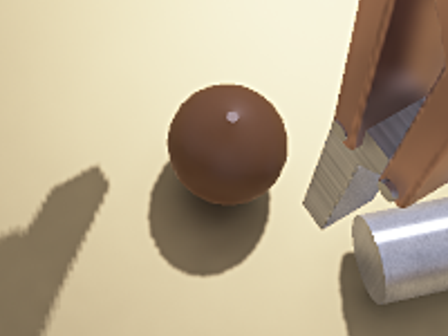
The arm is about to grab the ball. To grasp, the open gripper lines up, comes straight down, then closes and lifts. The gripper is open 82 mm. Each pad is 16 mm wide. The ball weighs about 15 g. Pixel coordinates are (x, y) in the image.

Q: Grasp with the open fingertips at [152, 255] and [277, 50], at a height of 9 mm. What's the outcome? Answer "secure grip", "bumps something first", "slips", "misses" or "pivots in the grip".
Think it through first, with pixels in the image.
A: Way in: clear.
The fingers overlap it by 28 mm from their tips.
Width at the pads: 36 mm
Once gripped, the pads press on it head-on.
Weight: about 15 g
Center of mass: [227, 143], 3 mm horizontally from the middle of where it's gripped
The pads can hold that.
Answer: secure grip
